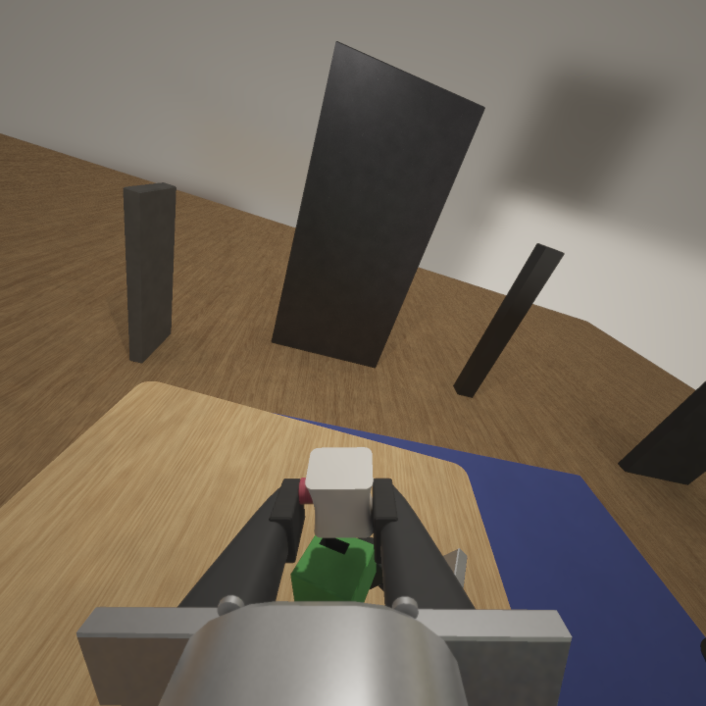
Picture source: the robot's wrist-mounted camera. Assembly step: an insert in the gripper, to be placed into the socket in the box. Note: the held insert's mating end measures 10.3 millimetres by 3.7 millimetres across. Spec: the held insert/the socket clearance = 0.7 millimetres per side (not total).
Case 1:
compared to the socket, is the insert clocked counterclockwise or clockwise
counterclockwise

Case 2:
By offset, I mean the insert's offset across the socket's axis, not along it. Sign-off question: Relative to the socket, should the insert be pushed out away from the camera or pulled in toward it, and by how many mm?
Out away from the camera, 2.7 mm

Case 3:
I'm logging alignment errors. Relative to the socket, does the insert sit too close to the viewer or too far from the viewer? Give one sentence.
It sits too close to the viewer.

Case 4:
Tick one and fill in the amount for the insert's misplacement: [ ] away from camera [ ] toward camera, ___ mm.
Toward camera, 2.7 mm

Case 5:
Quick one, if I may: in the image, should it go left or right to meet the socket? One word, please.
left

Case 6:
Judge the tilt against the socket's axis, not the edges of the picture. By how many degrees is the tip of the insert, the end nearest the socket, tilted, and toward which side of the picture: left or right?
2° to the right

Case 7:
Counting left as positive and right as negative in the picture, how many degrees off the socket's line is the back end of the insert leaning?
2°

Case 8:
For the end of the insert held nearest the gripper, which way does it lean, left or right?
left

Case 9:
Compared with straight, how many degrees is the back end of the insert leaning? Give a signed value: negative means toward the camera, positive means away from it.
-9°

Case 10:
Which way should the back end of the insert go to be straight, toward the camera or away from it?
Away from the camera, by 9°.

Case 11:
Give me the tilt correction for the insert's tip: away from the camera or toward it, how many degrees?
Toward the camera, 9°
